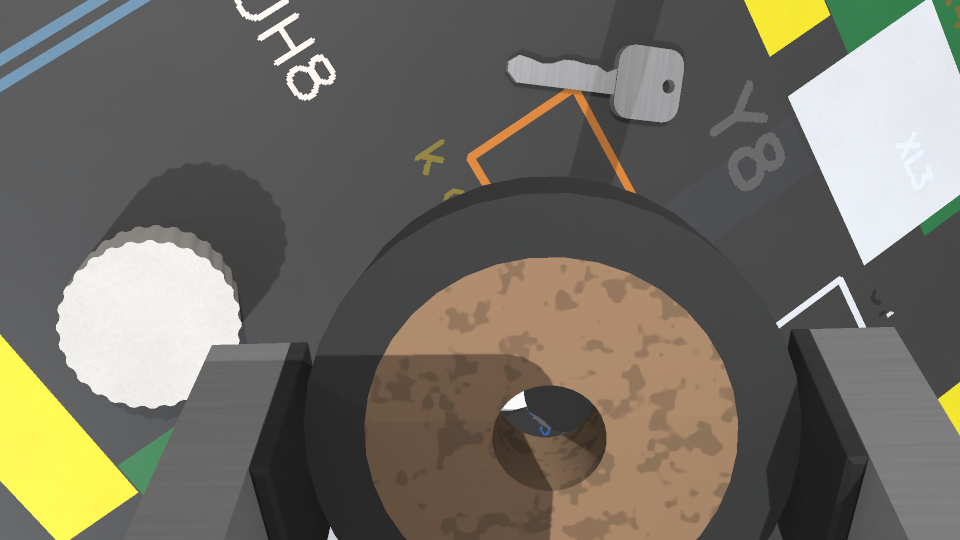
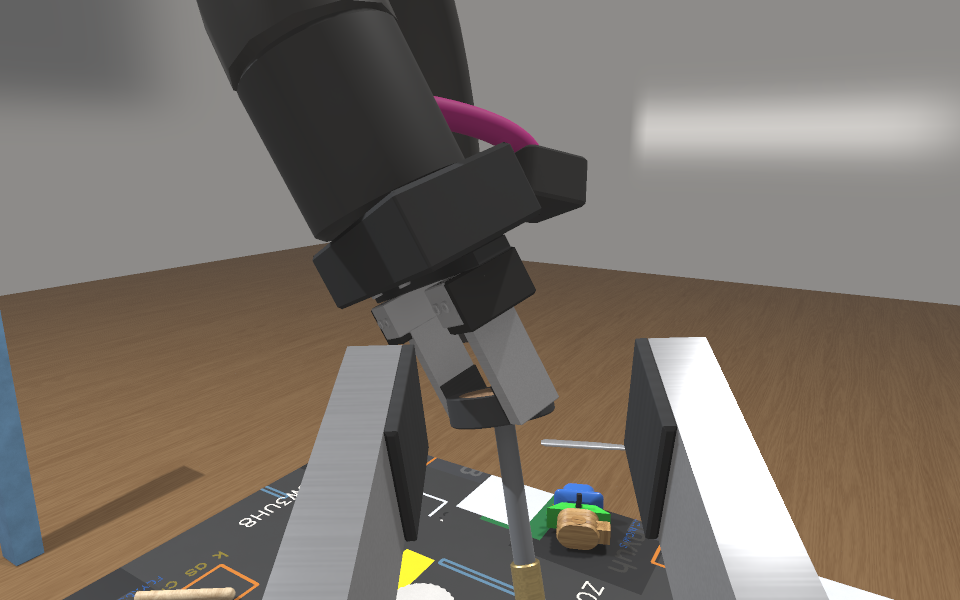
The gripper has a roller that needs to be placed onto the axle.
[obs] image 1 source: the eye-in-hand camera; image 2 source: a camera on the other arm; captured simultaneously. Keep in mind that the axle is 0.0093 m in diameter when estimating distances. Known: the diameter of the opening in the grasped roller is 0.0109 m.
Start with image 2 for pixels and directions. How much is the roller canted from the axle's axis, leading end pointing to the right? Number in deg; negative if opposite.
1.2
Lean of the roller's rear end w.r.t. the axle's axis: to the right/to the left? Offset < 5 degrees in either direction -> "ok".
ok
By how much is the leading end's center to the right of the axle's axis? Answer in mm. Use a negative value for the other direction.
-0.2
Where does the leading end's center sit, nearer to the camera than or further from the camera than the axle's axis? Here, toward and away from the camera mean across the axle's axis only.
further
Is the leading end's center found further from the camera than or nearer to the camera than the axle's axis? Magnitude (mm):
further, 2.3 mm
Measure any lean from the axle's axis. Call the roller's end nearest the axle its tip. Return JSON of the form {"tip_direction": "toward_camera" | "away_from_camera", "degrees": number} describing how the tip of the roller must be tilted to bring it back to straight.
{"tip_direction": "toward_camera", "degrees": 5.4}
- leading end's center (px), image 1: (545, 391)
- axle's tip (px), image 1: (565, 392)
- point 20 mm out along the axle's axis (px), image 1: (560, 460)
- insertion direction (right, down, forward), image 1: [0.12, -0.17, 0.98]
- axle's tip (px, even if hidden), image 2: (504, 423)
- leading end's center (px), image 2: (502, 417)
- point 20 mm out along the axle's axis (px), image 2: (497, 378)
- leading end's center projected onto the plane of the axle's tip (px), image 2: (503, 423)
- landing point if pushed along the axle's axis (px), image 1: (546, 384)
